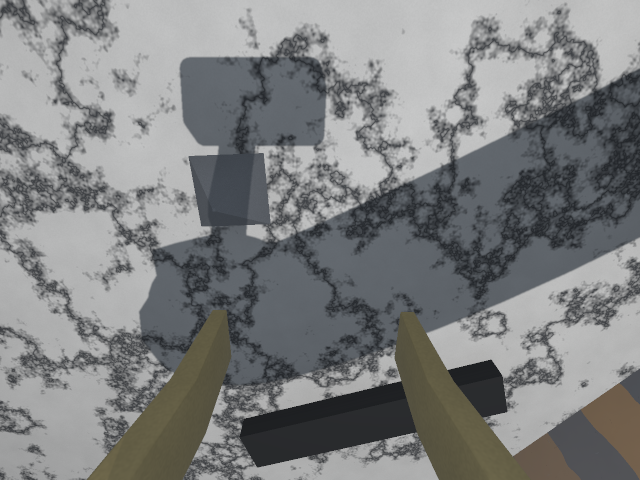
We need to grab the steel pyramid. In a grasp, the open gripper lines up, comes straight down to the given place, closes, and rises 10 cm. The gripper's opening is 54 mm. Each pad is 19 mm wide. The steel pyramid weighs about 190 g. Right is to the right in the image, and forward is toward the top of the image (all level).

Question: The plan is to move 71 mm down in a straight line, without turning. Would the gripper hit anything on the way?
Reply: No.
